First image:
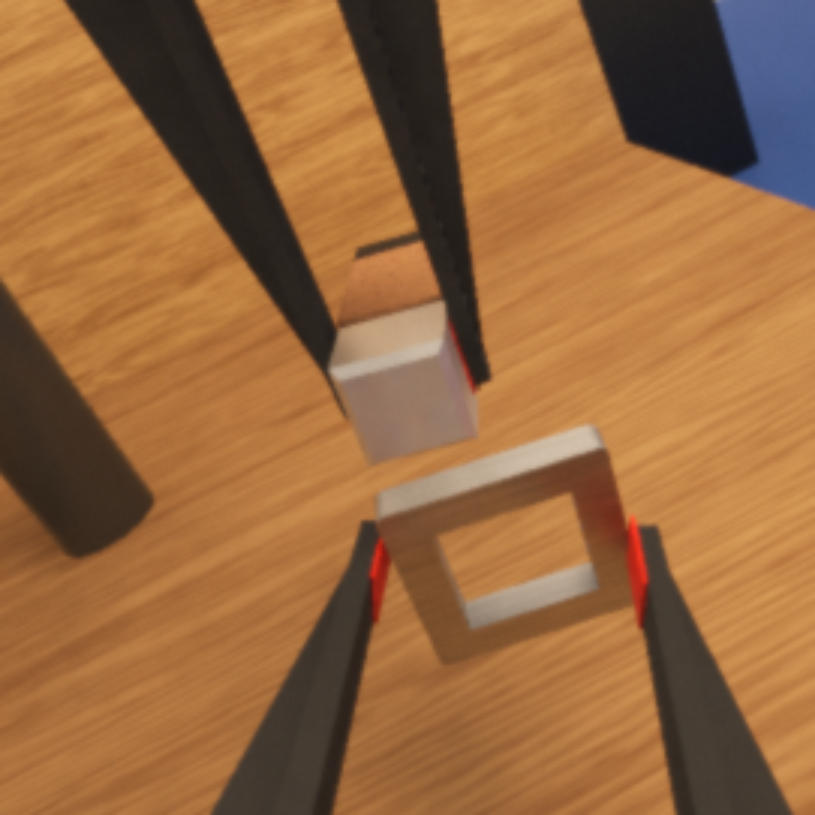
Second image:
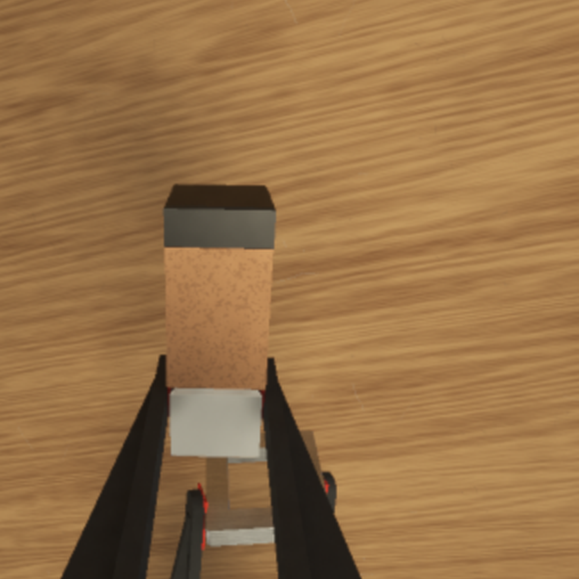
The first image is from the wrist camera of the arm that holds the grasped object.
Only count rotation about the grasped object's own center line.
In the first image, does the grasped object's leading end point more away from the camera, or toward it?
away
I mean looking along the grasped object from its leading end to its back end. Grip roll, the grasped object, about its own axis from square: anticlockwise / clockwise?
clockwise
